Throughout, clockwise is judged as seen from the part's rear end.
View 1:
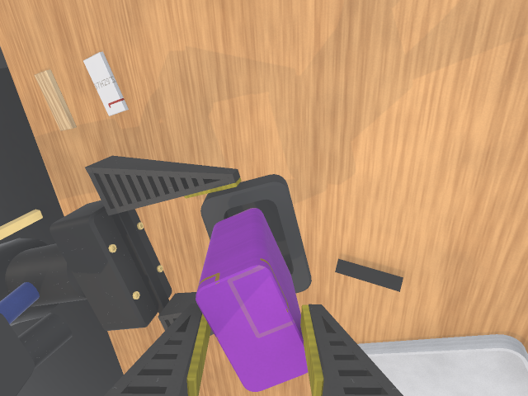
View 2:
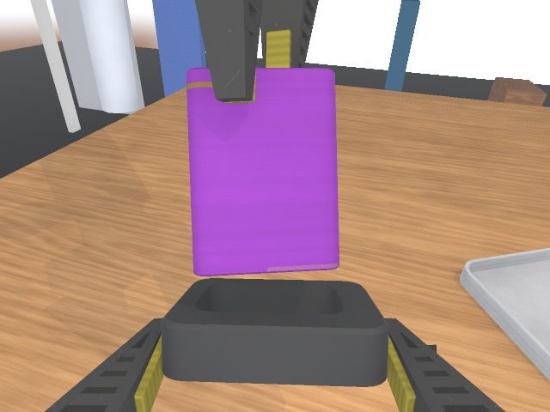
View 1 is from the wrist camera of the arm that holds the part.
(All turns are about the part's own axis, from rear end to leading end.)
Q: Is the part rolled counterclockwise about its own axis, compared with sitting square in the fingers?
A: Yes
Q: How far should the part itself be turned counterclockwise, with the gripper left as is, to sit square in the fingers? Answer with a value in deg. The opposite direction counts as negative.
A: -24
